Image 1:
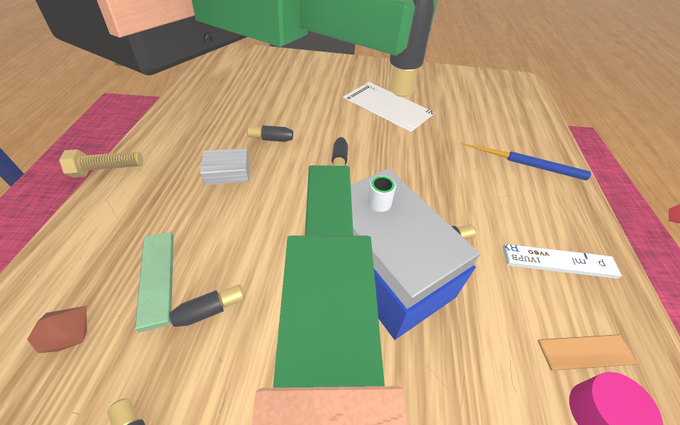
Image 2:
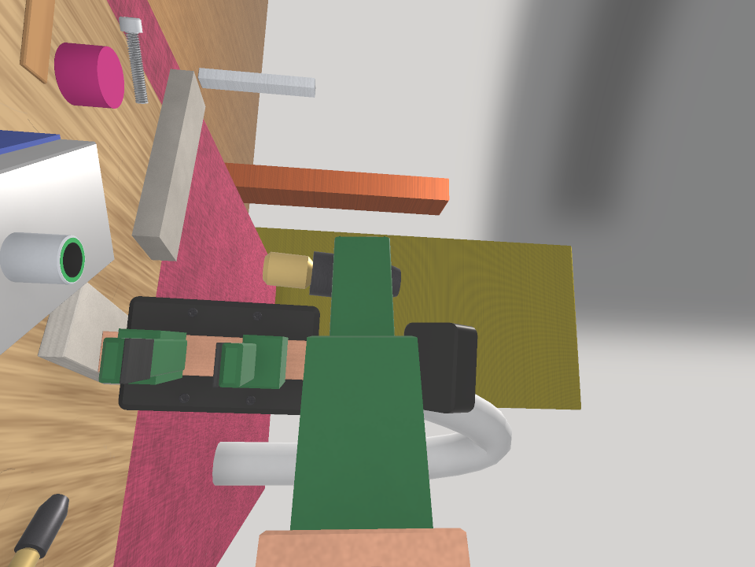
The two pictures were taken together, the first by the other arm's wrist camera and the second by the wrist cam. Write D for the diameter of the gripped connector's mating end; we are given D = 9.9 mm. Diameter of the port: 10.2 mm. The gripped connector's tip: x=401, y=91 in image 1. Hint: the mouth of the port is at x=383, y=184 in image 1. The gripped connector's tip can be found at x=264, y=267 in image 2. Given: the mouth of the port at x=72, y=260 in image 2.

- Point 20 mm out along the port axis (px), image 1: x=388, y=155
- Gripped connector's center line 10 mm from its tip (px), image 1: x=405, y=69
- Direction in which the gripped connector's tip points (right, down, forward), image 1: [0.01, 0.59, 0.81]
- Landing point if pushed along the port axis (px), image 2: x=71, y=257
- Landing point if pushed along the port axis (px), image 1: x=383, y=183

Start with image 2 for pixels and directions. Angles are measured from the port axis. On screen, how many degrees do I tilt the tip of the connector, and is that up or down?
3°, down

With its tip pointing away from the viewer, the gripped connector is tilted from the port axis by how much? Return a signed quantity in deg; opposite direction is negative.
-4

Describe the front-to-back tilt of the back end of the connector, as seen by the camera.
Leaning away from the camera

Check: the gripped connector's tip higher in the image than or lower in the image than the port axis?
Higher

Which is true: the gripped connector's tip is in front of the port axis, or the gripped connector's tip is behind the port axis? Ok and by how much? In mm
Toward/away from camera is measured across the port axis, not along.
0.7 mm in front

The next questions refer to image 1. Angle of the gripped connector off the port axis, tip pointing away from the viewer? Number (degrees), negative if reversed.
+5

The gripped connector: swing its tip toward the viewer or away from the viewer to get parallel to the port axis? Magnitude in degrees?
5 deg toward
